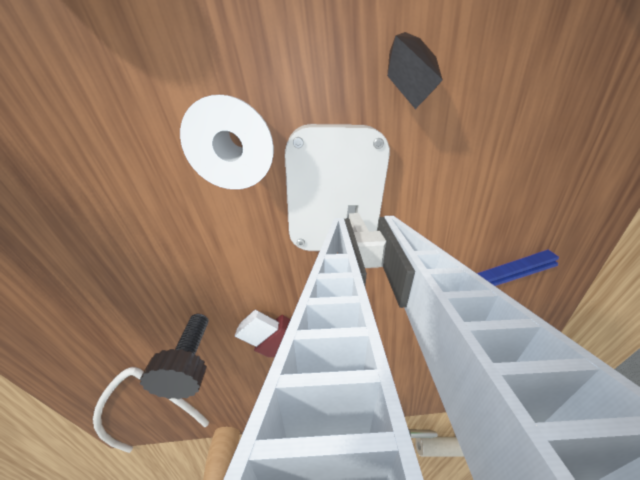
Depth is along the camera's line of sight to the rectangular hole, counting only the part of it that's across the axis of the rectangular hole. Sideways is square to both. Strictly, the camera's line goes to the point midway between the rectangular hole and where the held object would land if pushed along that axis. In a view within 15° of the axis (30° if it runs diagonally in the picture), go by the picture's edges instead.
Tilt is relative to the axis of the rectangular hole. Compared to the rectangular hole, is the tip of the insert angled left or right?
Left.
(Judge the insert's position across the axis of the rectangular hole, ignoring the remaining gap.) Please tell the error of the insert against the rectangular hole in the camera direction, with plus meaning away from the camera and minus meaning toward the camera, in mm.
+0.9 mm
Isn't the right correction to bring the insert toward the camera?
Yes
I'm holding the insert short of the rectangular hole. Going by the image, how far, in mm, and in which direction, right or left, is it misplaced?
0.8 mm, left
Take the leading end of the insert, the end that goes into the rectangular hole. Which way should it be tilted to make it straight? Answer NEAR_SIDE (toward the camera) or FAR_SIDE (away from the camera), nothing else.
NEAR_SIDE
